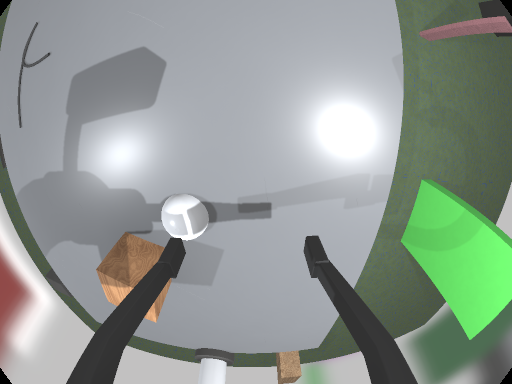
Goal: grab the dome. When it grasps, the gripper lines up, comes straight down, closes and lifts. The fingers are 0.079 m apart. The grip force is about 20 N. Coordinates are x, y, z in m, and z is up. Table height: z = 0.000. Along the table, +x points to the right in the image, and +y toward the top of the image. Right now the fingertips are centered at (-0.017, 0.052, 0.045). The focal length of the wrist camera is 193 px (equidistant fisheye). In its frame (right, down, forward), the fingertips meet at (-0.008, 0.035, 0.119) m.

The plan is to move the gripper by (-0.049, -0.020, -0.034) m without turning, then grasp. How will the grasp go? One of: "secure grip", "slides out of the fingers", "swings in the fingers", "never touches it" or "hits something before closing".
slides out of the fingers

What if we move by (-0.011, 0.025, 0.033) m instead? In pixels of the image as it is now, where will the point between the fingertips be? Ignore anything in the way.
(210, 252)

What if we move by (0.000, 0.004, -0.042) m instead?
(245, 209)

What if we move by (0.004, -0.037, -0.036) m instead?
(251, 251)

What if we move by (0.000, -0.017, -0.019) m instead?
(244, 246)

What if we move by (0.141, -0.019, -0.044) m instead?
(383, 224)

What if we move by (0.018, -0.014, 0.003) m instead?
(270, 265)

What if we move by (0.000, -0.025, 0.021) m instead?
(243, 296)
